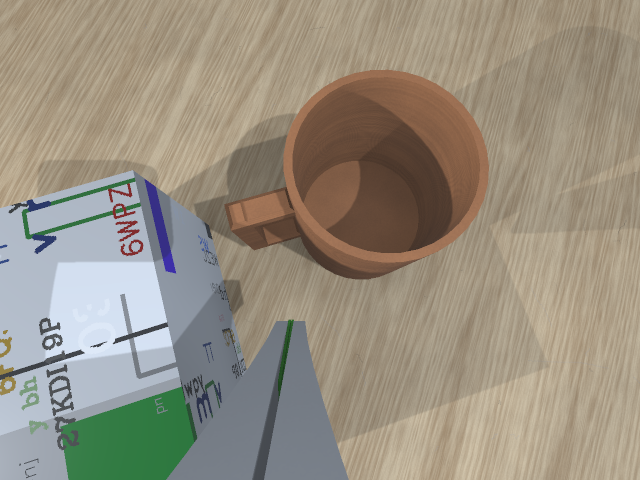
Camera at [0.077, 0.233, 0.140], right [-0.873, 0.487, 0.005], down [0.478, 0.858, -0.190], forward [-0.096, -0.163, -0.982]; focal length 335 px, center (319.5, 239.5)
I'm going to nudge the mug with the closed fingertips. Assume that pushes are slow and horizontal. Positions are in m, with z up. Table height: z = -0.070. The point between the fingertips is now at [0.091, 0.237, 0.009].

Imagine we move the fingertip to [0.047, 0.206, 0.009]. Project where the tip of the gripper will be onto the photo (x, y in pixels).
[351, 207]

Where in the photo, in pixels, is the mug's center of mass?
[357, 202]

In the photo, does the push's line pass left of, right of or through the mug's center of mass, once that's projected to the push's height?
Through it

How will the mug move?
It slides along with almost no turn.

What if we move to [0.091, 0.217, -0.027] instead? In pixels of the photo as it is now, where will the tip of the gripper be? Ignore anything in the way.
[277, 290]

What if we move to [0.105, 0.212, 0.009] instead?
[228, 293]

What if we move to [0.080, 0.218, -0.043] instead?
[299, 282]

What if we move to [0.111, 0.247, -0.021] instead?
[268, 370]
